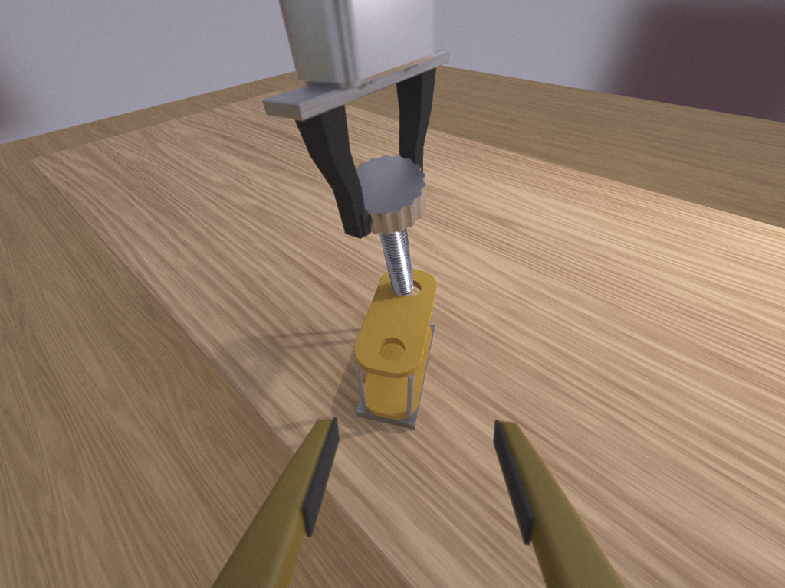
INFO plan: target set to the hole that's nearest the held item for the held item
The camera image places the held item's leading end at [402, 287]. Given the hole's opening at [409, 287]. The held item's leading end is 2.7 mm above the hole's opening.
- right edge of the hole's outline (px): [421, 287]
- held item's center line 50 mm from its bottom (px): [397, 255]
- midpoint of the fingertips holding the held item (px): [386, 210]
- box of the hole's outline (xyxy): [398, 279, 421, 296]
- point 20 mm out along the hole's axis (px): [410, 271]
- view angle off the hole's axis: 45°
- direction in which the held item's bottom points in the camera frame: [0.11, 0.47, 0.87]
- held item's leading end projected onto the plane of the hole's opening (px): [402, 289]

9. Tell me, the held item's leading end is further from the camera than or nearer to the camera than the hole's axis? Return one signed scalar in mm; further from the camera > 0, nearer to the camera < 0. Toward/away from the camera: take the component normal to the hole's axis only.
-1.9

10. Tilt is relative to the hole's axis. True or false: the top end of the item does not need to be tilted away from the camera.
False

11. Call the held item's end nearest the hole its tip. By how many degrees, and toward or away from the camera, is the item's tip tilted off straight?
16 degrees, away from the camera.

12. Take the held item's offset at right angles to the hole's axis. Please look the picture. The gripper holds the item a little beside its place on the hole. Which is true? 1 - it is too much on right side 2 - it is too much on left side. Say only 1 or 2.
2

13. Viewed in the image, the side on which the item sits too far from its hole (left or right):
Left

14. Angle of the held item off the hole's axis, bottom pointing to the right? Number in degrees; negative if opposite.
5

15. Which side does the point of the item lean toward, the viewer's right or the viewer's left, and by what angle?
The viewer's right, 5°
